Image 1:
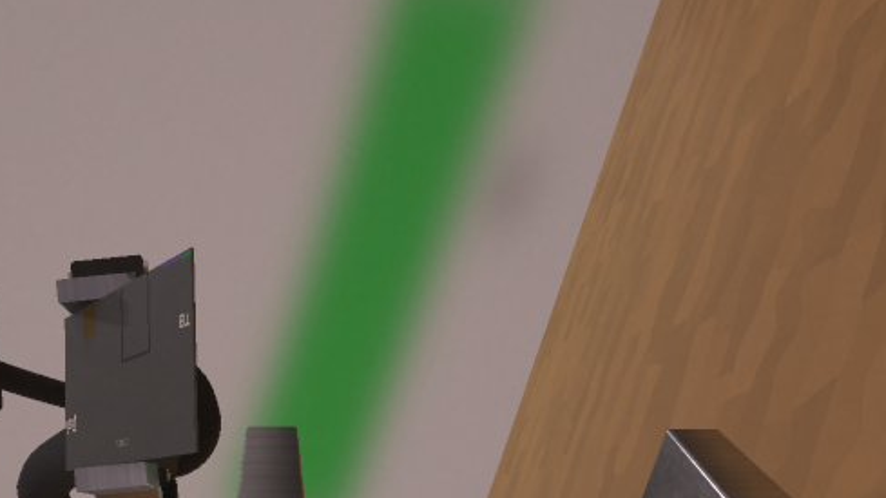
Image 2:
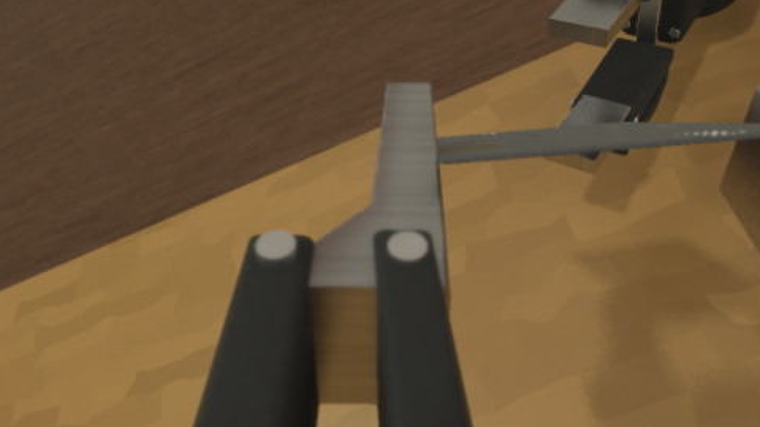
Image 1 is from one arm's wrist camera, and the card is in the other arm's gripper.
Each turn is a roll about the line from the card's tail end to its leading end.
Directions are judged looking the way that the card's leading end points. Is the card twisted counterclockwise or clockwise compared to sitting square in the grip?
Counterclockwise

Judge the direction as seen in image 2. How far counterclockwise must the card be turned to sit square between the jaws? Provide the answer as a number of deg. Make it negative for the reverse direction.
-5

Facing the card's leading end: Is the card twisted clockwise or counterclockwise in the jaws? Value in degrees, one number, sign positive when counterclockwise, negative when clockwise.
-5
